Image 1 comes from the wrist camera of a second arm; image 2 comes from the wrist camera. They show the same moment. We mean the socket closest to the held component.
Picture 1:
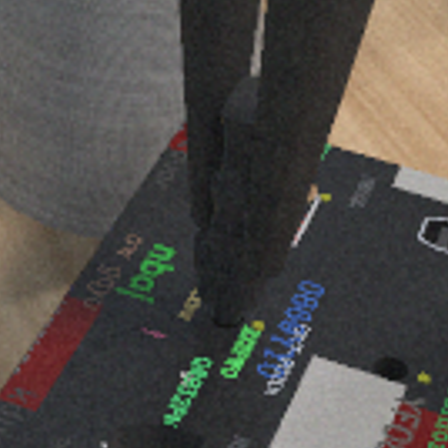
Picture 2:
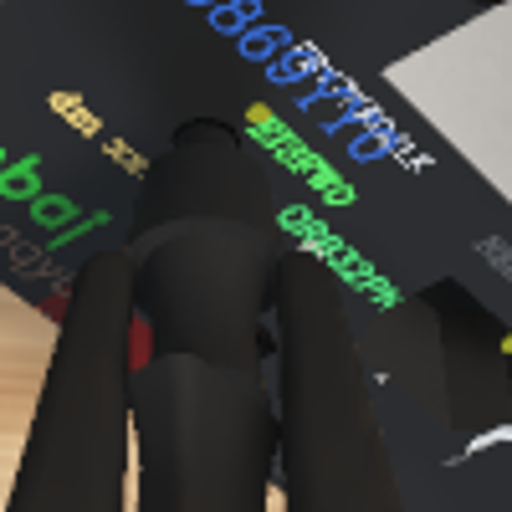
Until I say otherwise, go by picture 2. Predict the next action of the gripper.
It's lined up and straight, so guide it straight in.
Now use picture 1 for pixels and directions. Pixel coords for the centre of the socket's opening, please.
[226, 316]
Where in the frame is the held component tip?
[226, 314]
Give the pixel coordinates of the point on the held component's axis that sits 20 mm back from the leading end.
[238, 221]
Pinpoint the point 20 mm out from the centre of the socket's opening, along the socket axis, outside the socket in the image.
[238, 223]
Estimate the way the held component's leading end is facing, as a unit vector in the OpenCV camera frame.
[-0.01, 0.69, 0.73]
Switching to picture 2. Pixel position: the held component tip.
[204, 145]
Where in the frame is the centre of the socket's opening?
[205, 142]
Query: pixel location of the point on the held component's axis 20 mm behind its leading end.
[204, 327]
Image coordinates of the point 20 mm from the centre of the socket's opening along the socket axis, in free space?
[205, 323]
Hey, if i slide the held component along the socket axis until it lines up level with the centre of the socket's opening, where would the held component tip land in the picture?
[204, 142]
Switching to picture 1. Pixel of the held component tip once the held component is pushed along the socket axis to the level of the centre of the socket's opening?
[226, 316]
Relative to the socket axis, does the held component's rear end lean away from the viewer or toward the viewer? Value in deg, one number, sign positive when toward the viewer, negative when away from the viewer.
0
